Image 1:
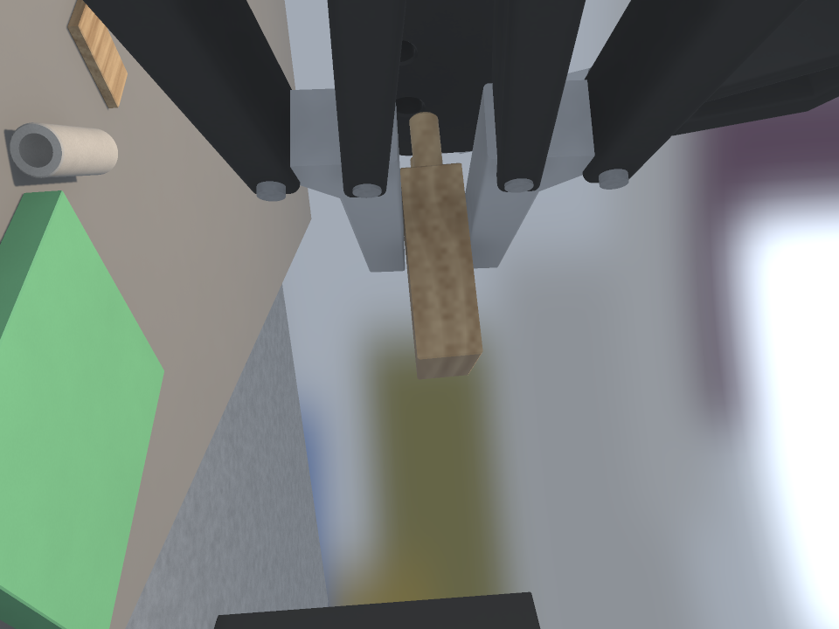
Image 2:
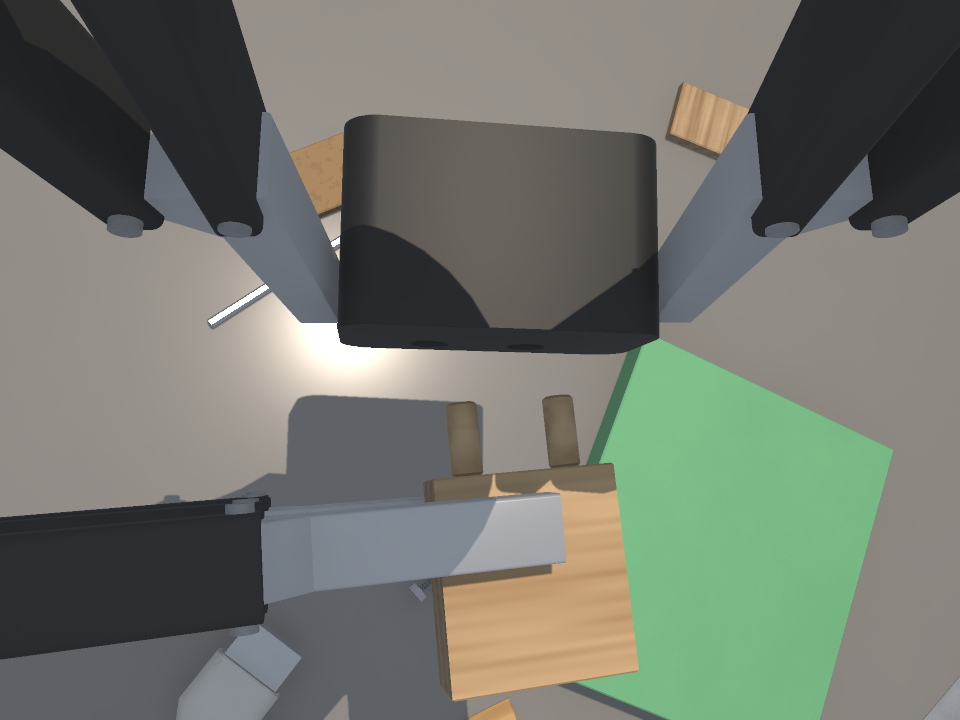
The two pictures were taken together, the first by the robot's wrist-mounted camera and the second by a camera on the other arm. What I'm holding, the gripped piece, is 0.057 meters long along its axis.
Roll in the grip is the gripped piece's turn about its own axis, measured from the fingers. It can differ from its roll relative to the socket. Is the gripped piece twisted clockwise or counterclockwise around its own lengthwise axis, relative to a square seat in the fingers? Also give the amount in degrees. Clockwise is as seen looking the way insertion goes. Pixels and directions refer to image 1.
0 deg
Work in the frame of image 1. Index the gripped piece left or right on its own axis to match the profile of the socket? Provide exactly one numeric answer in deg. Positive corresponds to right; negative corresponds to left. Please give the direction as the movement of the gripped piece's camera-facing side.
-5
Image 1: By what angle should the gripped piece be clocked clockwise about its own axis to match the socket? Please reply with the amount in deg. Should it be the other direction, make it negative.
-5
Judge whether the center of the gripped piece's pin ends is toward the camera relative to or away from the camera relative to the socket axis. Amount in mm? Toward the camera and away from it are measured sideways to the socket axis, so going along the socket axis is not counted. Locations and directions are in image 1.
away, 6 mm
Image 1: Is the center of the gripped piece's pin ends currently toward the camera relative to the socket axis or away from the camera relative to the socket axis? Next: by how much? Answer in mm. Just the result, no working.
away, 6 mm
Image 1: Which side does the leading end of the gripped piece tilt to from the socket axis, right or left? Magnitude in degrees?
left, 4 deg
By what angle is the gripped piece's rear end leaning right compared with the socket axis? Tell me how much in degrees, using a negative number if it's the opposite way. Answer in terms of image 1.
4
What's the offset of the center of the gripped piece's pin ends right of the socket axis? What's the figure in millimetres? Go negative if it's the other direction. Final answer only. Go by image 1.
4
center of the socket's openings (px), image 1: (403, 82)
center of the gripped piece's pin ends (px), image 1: (422, 138)
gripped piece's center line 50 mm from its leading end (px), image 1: (443, 339)
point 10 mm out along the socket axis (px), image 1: (404, 118)
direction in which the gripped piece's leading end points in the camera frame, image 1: [-0.09, -0.98, 0.20]
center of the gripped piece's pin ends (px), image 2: (509, 399)
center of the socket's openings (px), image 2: (477, 345)
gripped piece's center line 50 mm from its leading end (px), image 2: (535, 645)
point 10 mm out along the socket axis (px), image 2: (477, 391)
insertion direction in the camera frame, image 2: [0.01, -0.99, 0.13]
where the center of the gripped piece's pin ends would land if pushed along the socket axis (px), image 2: (509, 344)
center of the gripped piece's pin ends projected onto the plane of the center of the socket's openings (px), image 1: (421, 96)
